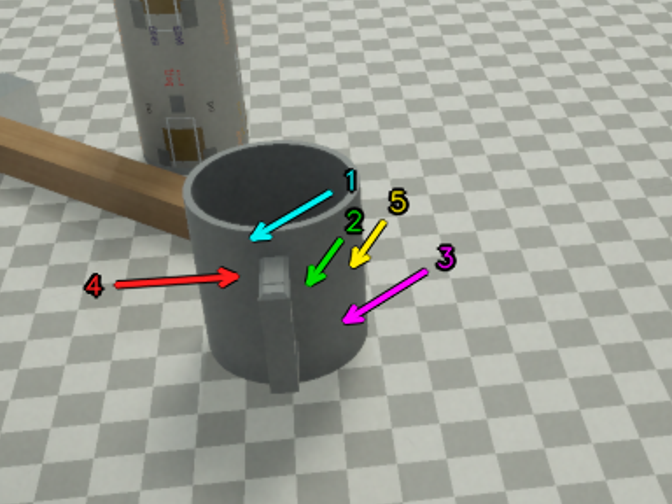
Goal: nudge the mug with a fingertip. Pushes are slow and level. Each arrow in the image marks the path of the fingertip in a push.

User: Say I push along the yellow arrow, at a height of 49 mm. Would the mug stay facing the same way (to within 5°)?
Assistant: No.
